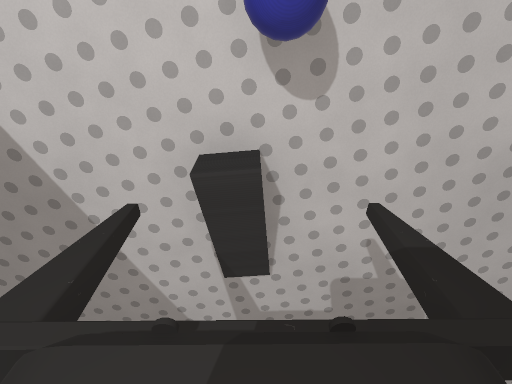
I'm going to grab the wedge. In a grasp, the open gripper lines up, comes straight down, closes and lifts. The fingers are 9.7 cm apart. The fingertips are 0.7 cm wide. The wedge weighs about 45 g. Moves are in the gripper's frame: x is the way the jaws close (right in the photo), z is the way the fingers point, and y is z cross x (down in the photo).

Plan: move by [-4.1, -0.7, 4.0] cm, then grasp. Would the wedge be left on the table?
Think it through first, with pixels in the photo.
Open fingertips: [88, 157] and [266, 157]
Their height above the table: 0.7 cm
Way in: clear.
The fingers overlap it by 1.8 cm from their tips.
They meet a corner or a slope.
That's too steep for friction to hold.
Answer: Yes
